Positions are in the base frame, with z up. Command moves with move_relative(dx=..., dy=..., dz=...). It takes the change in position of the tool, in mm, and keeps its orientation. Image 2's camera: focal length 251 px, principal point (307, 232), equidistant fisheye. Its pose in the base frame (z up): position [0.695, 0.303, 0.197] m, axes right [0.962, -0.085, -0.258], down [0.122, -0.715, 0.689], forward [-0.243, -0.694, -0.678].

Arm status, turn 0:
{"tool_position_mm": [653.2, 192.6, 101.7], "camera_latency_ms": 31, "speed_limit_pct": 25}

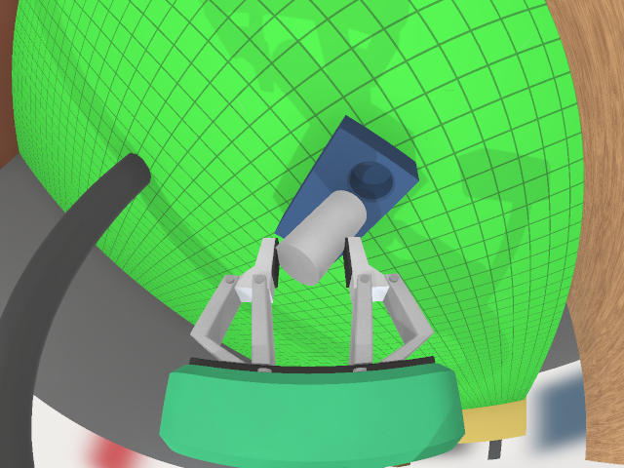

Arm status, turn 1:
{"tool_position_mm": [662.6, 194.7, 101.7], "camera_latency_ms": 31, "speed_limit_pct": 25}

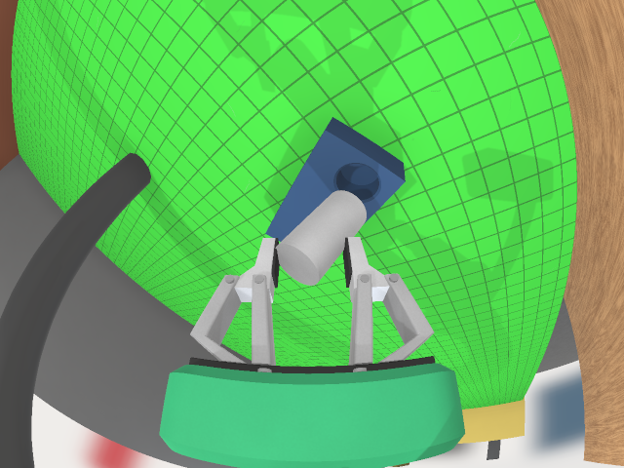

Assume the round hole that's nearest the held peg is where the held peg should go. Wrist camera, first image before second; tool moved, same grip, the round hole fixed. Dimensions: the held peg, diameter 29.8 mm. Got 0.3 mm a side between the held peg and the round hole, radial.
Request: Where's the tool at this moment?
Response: [662.6, 194.7, 101.7]
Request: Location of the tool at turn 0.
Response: [653.2, 192.6, 101.7]
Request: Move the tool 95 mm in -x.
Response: move_relative(dx=-95.0, dy=0.0, dz=0.0)
